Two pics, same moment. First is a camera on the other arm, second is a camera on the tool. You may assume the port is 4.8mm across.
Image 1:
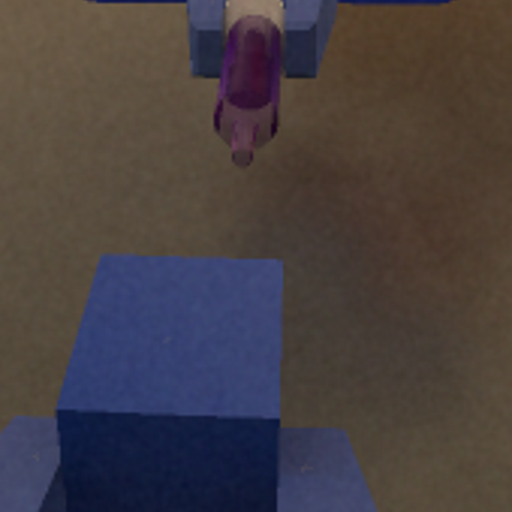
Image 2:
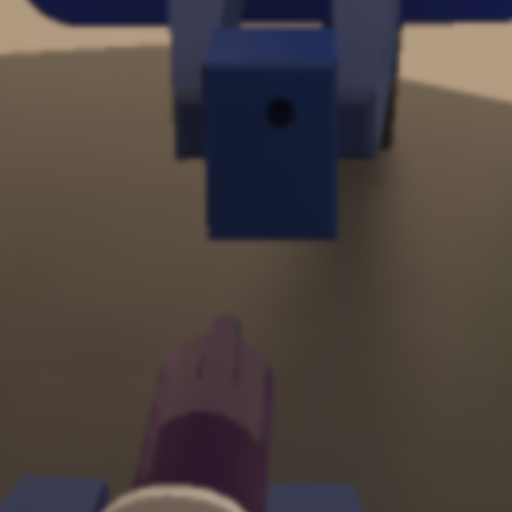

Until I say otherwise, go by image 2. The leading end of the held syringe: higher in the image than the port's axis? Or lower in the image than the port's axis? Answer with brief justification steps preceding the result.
Tip at (225, 327), port at (280, 113)
Gap along the axis ≈ 65.7 mm
Pushed straight in, it lands at (251, 174)
Its miss has a component of 60.7 px down in the image
Scale that way ≈ 6.14 px/mm
Offset = 60.7 / 6.14 = 9.9 mm
So: Lower
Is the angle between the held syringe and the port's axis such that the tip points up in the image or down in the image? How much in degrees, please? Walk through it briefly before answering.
Tip at (225, 327)
30 mm back along its center line: (207, 440)
If it were straight, that would be at (207, 440)
The difference has a component of 0.0 px down in the image
At about 9.14 px/mm, that's 0.0 / 9.14 = 0.0 mm
Its back end leans asin(0.0 / 30) = 0° that way
So: 0 deg
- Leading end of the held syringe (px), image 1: (242, 158)
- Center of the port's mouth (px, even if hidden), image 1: (179, 312)
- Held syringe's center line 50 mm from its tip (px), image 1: (252, 60)
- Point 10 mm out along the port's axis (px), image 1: (186, 270)
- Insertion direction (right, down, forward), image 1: [0.01, 0.44, -0.90]
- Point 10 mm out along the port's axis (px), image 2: (278, 128)
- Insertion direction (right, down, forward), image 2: [-0.02, -0.26, 0.96]
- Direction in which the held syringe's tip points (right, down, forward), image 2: [-0.02, -0.26, 0.96]
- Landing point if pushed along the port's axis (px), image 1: (219, 380)
